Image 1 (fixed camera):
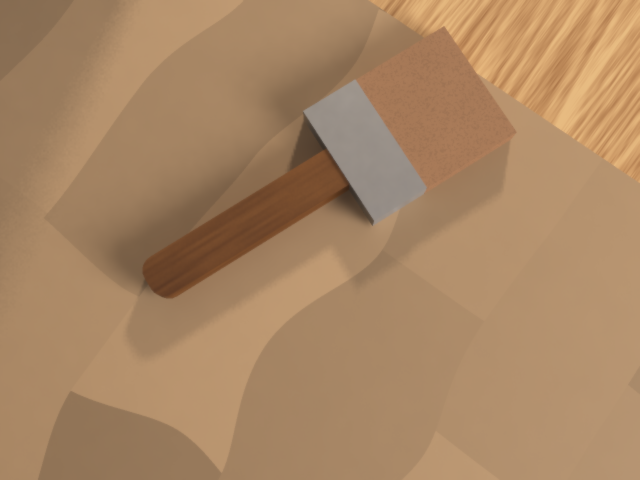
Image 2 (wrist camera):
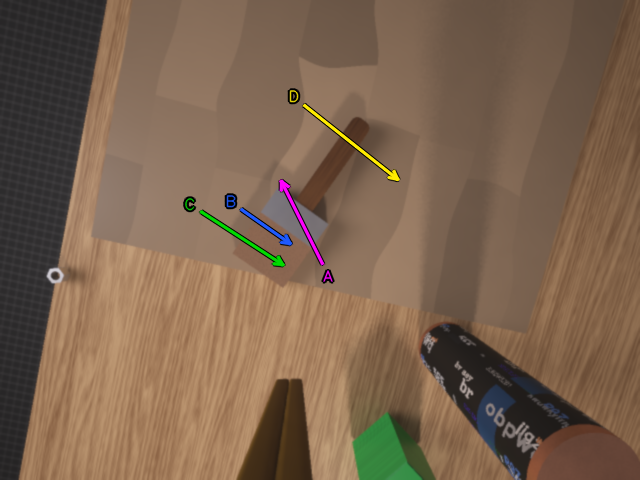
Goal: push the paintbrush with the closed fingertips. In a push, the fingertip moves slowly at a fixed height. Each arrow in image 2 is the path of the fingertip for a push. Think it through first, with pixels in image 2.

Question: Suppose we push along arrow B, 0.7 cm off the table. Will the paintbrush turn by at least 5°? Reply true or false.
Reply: Center of mass: (299, 213)
Path: (241, 209) to (290, 243)
Looking along the push, its line passes 2.8 cm right of the center of mass.
Pushing on the right turns it counterclockwise.
Answer: true
